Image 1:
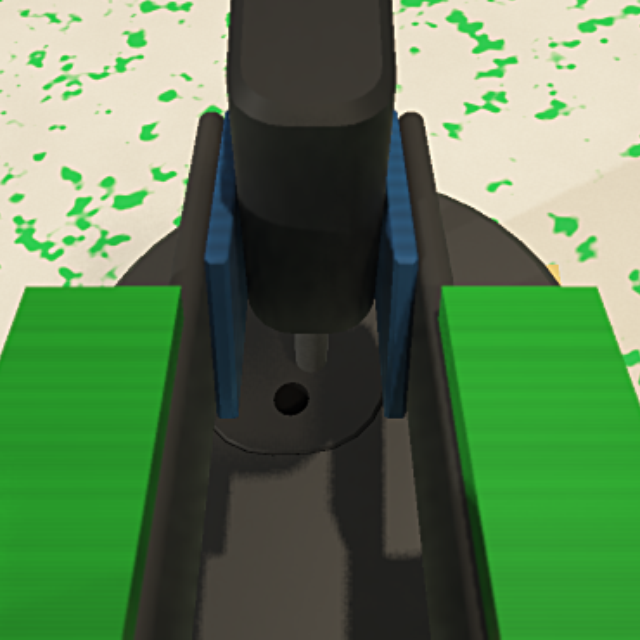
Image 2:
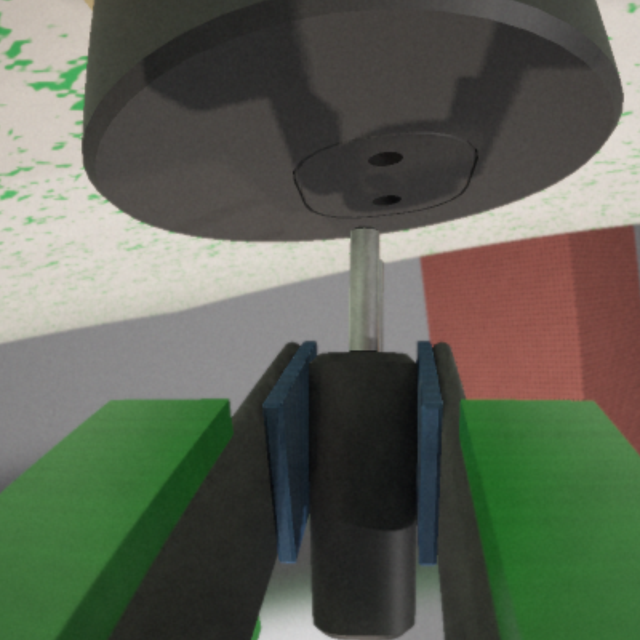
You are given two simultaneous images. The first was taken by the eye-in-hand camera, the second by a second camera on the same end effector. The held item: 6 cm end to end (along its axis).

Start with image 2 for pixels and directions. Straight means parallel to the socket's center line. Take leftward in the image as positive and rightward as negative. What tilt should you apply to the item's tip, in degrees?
7.4°
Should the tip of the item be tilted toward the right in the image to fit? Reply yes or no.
no
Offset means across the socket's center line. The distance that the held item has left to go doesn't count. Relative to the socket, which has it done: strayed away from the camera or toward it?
away
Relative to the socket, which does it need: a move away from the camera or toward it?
toward
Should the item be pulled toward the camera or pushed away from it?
pulled
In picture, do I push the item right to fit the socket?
Yes
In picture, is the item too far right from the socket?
No
